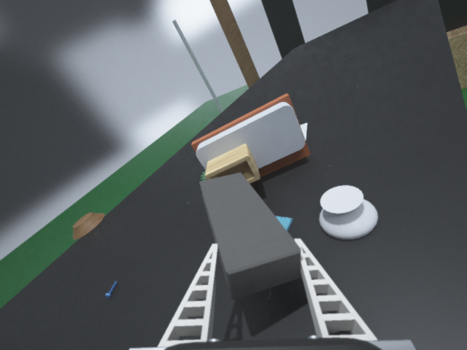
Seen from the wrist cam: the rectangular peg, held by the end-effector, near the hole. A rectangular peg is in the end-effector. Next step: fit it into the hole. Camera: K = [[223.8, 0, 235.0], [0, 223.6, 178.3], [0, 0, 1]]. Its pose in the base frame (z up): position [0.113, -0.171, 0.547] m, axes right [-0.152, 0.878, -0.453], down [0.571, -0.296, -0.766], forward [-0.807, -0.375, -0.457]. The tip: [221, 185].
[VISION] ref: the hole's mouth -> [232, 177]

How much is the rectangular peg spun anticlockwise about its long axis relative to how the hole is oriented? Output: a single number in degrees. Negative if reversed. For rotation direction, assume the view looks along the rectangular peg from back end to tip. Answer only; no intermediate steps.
-20.7
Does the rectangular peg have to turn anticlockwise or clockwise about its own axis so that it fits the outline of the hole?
Anticlockwise
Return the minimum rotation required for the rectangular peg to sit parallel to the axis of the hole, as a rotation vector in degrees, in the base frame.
[0, 0, -15]
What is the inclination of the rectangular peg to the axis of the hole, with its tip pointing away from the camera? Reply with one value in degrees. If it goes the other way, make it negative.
7.1
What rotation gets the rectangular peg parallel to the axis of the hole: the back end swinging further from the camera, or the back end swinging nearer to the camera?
Further
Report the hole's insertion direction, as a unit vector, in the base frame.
[-0.98, -0.20, 0.00]
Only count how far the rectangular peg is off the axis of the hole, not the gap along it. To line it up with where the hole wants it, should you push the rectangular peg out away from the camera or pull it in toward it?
Pull in
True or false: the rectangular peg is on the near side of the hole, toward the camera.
False
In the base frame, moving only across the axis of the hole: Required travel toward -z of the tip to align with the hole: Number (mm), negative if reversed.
1.1
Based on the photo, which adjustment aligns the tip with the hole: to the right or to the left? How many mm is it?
Right, 11.2 mm
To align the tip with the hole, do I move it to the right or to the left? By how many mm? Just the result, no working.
Right, 11.2 mm
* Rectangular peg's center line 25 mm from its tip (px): [227, 197]
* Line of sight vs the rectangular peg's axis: 27.1°
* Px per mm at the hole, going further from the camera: 0.8
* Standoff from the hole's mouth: 9.3 mm
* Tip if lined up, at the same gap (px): [232, 181]
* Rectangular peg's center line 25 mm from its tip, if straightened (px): [221, 200]
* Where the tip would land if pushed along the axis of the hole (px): [221, 181]
